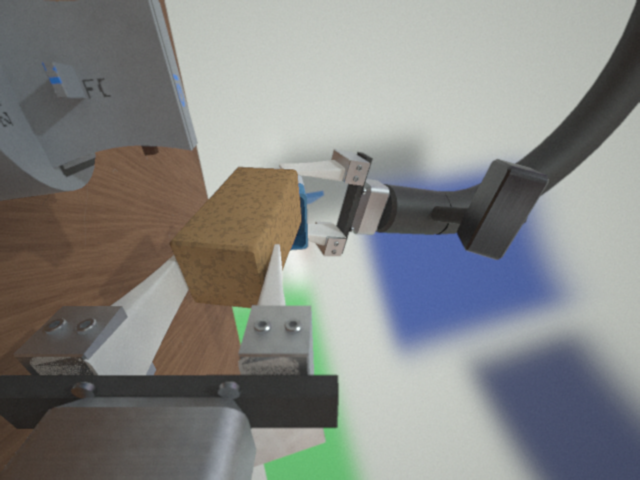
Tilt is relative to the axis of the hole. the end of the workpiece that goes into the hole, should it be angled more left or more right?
left
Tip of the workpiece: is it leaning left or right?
Right.
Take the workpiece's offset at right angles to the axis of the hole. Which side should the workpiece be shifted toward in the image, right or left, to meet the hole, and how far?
Right, 2 mm
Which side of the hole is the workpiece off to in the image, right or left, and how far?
Left, 2 mm
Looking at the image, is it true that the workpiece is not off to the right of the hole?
Yes
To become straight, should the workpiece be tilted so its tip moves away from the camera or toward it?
It should be tilted so its tip moves away from the camera.
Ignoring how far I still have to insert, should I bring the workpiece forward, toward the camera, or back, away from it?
I should bring it back.
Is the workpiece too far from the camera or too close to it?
Too close to the camera, by 25 mm.
